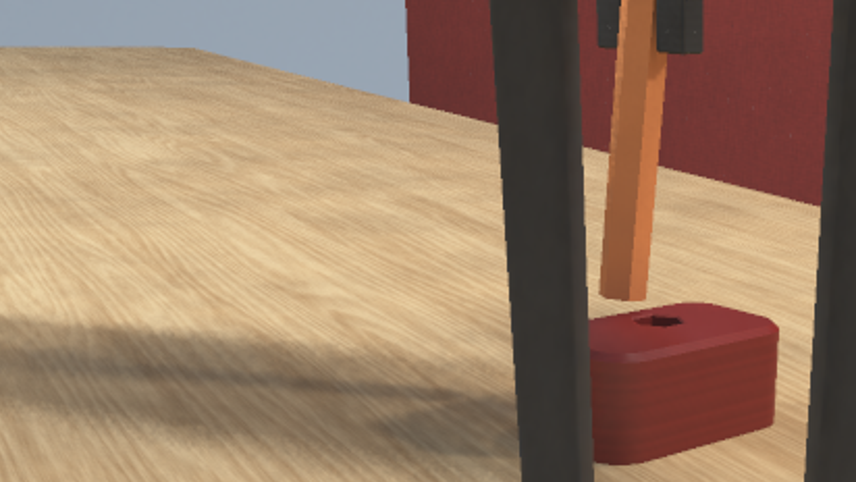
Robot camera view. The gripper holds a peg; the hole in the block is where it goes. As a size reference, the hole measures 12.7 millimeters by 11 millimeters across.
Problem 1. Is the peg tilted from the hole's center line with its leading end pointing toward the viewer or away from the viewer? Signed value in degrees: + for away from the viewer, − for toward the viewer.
-3

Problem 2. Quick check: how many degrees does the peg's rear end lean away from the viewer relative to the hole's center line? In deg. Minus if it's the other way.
3

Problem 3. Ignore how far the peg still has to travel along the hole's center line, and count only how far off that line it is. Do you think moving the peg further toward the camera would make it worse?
No

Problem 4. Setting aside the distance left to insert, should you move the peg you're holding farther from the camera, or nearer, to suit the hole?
Nearer

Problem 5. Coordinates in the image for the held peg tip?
[622, 297]

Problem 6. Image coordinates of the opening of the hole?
[658, 320]

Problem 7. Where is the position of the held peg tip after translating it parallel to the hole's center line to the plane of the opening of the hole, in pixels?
[622, 309]

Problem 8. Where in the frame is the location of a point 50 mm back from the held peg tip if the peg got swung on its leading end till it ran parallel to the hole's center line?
[624, 80]

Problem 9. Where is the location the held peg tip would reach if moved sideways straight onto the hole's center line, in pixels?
[658, 307]

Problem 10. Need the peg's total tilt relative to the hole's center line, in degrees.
5 degrees
